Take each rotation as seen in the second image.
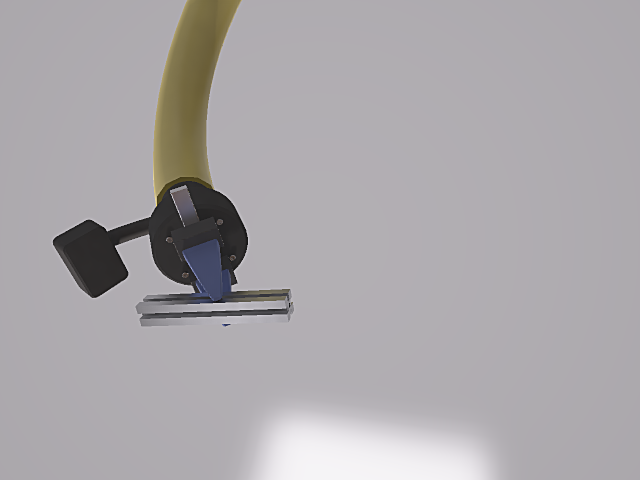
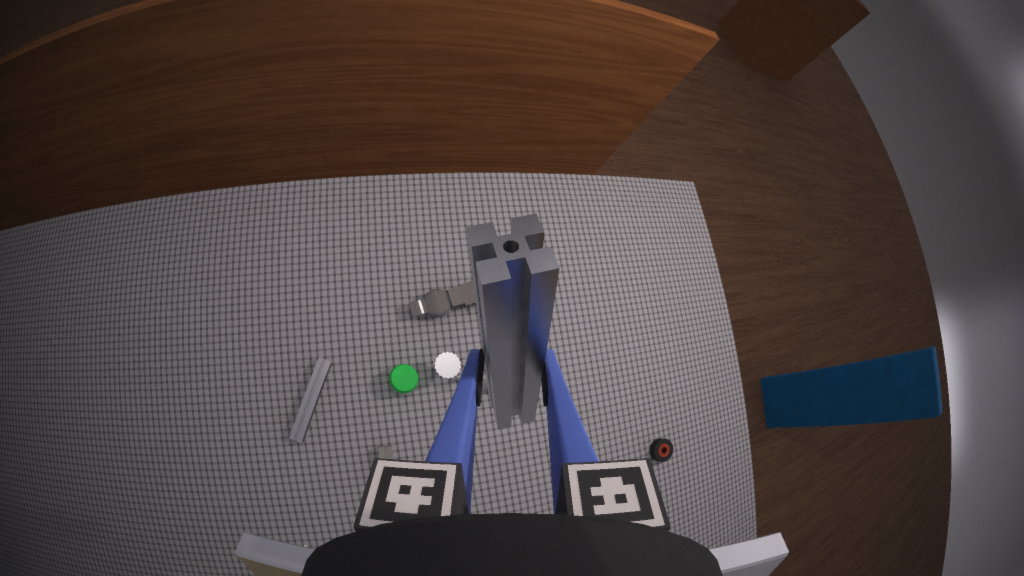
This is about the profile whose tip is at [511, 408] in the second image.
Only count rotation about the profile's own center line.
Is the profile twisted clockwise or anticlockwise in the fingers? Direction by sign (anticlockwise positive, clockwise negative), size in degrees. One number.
14.9
